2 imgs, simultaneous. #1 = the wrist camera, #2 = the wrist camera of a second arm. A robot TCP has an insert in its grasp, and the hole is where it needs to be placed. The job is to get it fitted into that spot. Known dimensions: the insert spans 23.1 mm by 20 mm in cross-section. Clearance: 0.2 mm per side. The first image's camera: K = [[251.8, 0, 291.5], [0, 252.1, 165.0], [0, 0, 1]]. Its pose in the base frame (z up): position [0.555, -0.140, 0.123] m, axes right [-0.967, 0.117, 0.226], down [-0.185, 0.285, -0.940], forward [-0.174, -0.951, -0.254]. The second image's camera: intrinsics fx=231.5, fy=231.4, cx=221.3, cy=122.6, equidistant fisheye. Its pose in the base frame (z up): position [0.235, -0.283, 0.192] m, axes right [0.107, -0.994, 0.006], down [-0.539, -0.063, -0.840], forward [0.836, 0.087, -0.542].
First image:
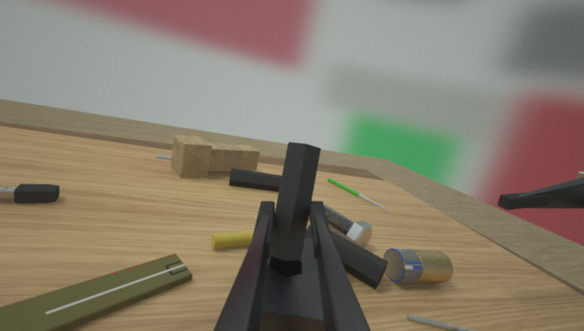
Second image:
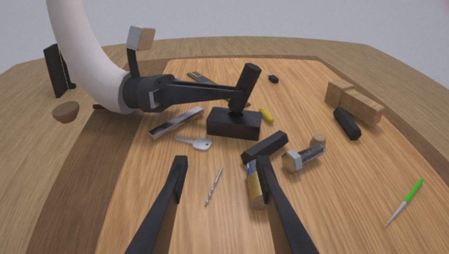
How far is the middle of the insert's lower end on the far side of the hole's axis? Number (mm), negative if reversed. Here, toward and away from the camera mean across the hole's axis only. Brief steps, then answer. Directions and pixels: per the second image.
The second image: bottom at (234, 108), hole at (235, 114)
The first image: bottom at (283, 254), hole at (286, 264)
Let g be the gap along the axis, d the offset away from the second image's camera, and s the offset to the right in the second image
s ≈ -1.3 mm
In the second image it looks 8.4 mm out along the axis: 0.86 g + 0.51 d = 8.4
In the first image it looks -2.8 mm across the axis (right is positive): -0.96 d - 0.29 s = -2.8
Solving: g = 7.8 mm, d = 3.3 mm
Final answer: 3.3
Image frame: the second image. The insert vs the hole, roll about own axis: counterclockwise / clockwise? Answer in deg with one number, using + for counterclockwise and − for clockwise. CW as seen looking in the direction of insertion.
0
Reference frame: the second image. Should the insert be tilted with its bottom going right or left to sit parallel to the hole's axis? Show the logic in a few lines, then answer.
Bottom at (234, 108)
50 mm back along its center line: (248, 78)
If it were straight, that would be at (236, 75)
The difference has a component of 12.5 px right
At about 0.76 px/mm, that's 12.5 / 0.76 = 16.4 mm
Its top leans asin(16.4 / 50) = 19° that way, so its bottom points left
Final answer: Right
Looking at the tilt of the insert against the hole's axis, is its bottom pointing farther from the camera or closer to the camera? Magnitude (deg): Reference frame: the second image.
Farther, 1°
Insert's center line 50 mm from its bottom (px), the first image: (298, 174)
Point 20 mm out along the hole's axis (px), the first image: (293, 236)
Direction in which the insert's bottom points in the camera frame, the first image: [-0.18, 0.98, -0.08]
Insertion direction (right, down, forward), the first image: [-0.23, 0.94, 0.25]
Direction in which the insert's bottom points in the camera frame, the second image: [-0.33, 0.77, 0.55]
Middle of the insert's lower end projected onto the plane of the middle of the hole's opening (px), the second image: (234, 113)
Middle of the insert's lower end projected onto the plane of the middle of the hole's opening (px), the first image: (281, 265)
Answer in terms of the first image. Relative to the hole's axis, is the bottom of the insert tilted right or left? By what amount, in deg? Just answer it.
Right, 4°
